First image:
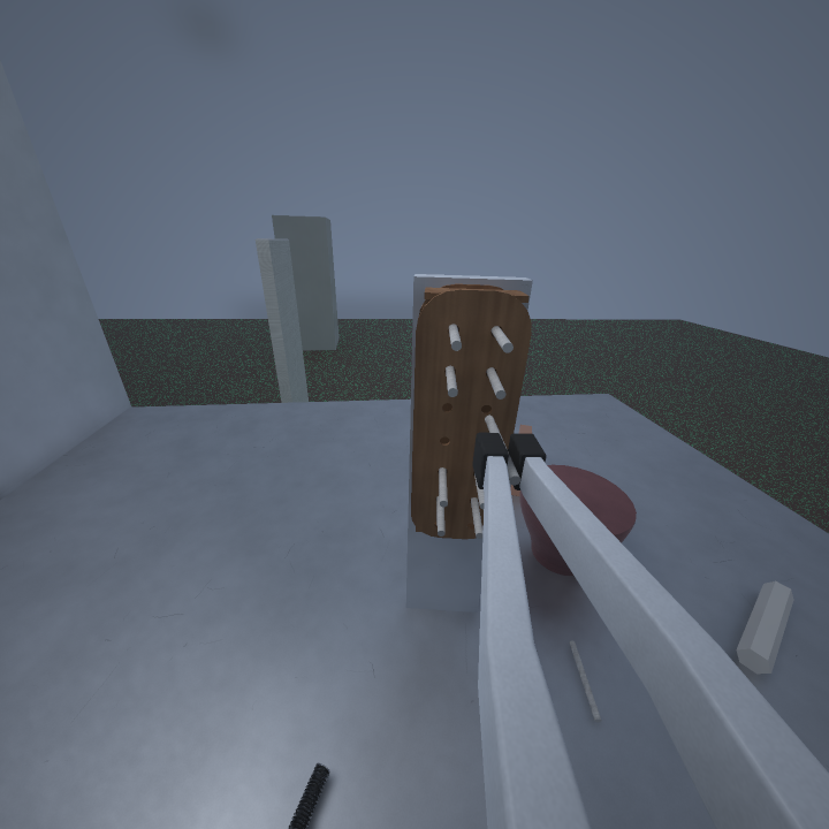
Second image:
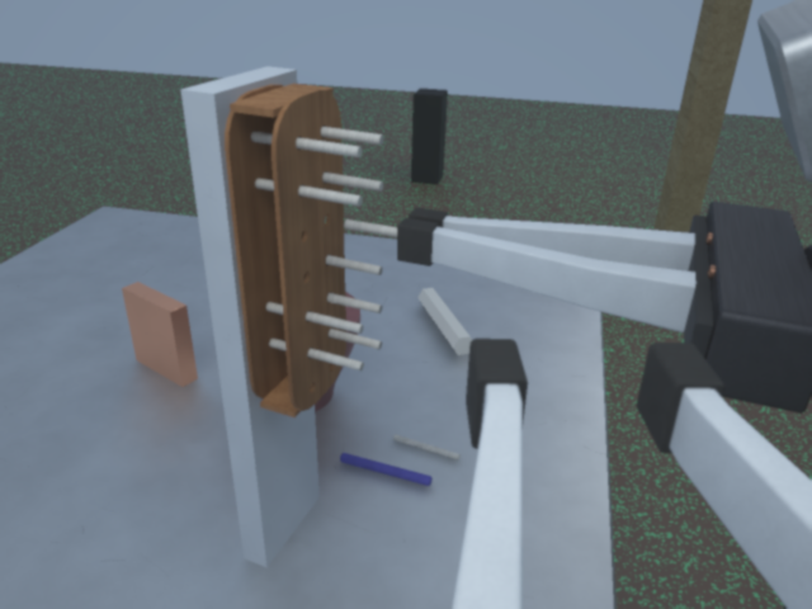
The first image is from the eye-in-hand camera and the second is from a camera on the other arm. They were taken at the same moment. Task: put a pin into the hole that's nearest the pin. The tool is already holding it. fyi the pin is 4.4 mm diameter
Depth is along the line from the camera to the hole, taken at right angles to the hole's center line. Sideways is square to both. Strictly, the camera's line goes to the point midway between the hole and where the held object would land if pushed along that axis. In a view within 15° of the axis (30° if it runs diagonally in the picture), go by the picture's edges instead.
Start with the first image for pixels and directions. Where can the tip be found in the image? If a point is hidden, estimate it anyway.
(489, 419)
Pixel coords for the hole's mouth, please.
(486, 409)
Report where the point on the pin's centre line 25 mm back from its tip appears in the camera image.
(499, 444)
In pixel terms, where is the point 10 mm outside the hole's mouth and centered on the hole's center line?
(489, 418)
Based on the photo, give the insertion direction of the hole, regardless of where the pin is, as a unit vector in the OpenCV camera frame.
[0.05, -0.45, 0.89]
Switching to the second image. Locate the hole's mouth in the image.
(327, 219)
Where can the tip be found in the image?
(346, 224)
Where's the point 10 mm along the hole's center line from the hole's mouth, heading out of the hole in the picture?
(345, 223)
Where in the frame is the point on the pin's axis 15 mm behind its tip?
(375, 228)
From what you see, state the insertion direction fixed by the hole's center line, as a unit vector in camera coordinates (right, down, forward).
[-0.92, -0.21, 0.34]
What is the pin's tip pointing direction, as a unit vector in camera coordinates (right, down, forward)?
[-0.94, -0.19, 0.29]
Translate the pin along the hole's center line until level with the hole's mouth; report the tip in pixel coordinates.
(327, 220)
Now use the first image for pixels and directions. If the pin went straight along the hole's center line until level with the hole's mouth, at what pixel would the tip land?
(486, 410)
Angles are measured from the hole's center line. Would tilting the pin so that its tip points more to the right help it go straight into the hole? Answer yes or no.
yes
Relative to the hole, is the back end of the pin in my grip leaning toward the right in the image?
Yes
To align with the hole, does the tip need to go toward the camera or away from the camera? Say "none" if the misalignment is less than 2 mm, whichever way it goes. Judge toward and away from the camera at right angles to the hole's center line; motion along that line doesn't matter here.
none
